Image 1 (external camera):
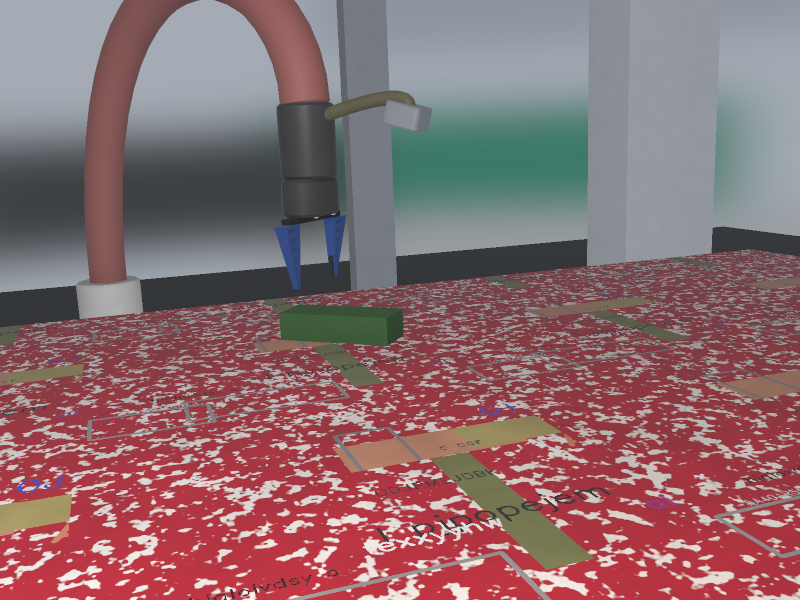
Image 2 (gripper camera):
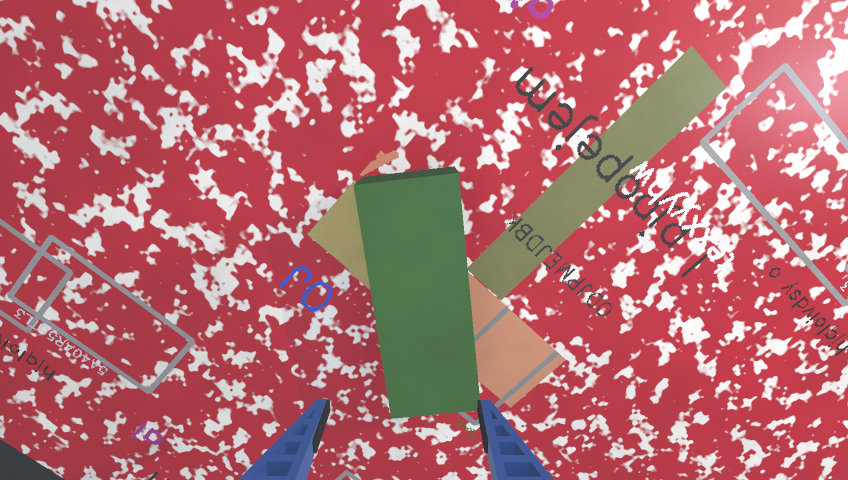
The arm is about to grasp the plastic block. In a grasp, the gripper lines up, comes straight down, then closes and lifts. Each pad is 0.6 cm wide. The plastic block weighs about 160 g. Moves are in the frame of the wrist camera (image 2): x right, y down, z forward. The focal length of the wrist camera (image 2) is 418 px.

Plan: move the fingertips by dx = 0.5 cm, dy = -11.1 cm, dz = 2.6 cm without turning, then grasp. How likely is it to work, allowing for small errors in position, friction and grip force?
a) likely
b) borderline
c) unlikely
b

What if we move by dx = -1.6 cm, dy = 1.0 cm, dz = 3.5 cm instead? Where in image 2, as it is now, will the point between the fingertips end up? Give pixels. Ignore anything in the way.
(377, 398)

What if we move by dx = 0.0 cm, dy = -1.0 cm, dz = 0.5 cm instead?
(404, 379)
